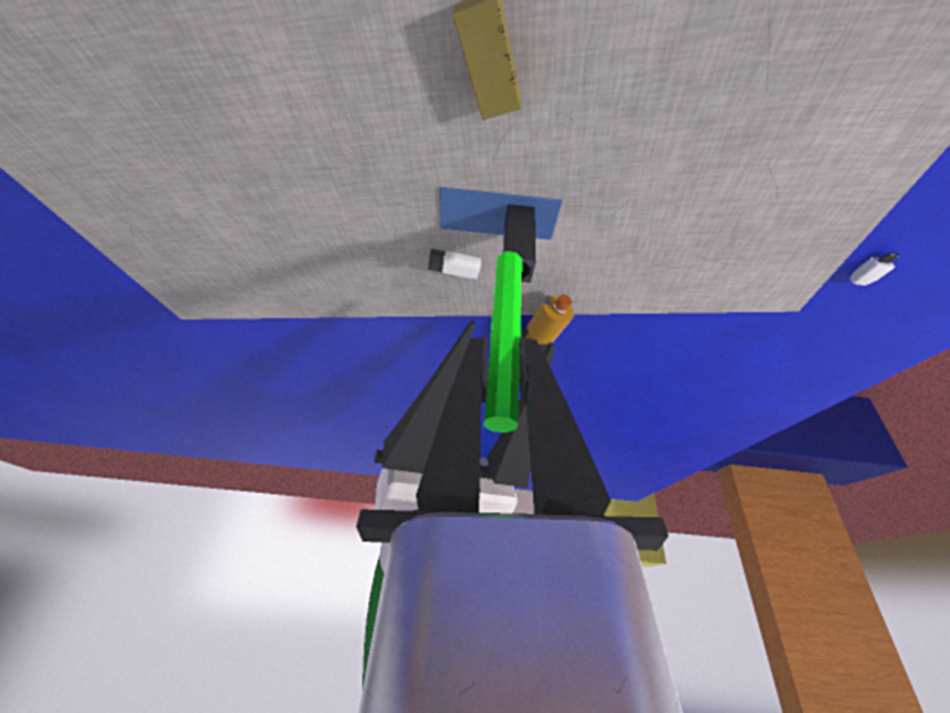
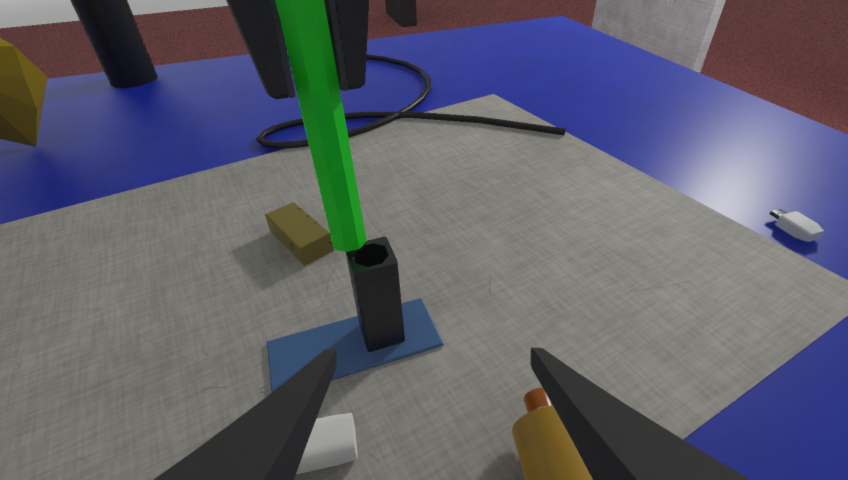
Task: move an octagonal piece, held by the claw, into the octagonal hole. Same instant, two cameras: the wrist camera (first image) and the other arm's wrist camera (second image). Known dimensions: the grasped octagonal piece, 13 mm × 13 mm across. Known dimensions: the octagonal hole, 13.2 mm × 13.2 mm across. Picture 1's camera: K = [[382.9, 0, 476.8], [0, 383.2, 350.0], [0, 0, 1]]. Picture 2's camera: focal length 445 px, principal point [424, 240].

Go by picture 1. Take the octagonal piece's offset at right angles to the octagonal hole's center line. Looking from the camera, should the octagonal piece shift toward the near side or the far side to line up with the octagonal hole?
Far side

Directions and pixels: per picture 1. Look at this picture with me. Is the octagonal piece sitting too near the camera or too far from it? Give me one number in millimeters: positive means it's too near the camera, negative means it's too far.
+9 mm

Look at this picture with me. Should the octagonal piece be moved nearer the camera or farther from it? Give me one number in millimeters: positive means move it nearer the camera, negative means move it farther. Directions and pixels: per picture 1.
-9 mm

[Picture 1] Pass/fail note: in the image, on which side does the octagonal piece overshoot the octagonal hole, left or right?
Left

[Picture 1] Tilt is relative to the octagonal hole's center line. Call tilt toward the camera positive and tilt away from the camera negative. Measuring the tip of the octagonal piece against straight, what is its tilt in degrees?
-3°

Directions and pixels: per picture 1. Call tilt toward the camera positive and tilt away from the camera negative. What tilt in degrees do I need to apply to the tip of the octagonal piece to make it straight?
+3°

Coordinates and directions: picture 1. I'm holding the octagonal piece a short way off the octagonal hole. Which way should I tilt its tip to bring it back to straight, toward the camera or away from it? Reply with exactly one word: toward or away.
toward
